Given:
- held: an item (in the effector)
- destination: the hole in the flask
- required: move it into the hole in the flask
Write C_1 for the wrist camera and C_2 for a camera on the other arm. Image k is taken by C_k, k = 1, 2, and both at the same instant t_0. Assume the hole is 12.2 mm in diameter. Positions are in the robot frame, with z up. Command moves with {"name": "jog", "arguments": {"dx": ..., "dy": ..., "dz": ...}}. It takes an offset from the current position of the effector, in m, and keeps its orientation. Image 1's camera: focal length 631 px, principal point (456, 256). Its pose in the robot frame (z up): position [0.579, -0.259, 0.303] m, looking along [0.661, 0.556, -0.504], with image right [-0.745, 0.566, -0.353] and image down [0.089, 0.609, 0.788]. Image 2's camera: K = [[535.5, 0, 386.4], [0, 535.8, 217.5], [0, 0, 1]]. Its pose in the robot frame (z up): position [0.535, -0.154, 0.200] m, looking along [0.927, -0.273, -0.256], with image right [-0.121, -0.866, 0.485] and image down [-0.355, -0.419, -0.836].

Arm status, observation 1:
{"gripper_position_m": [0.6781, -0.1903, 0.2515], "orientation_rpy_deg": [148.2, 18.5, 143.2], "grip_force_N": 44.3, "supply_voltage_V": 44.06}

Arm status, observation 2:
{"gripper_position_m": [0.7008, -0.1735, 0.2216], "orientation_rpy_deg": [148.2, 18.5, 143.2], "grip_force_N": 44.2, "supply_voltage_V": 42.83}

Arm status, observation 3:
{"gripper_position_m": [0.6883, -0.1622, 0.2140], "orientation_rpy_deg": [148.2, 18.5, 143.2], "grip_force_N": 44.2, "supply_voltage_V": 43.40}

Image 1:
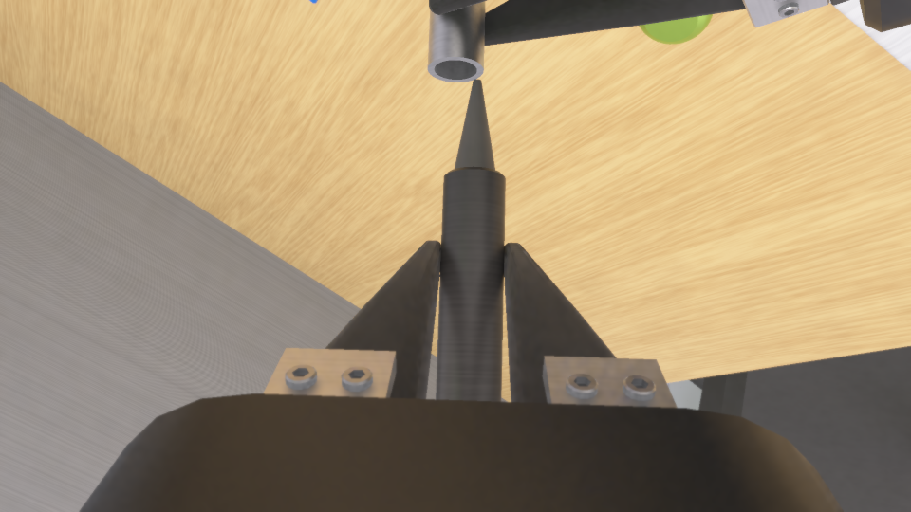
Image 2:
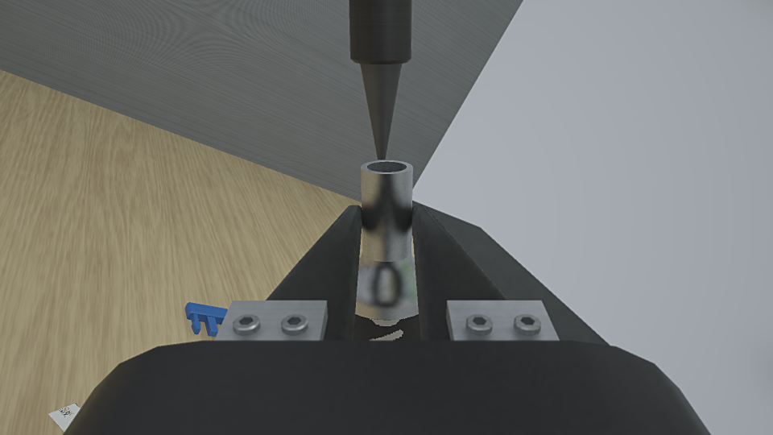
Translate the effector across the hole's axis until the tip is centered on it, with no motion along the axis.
{"name": "jog", "arguments": {"dx": 0.0061, "dy": -0.0021, "dz": 0.0012}}
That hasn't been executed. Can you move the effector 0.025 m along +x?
{"name": "jog", "arguments": {"dx": 0.0250, "dy": 0.0000, "dz": 0.0000}}
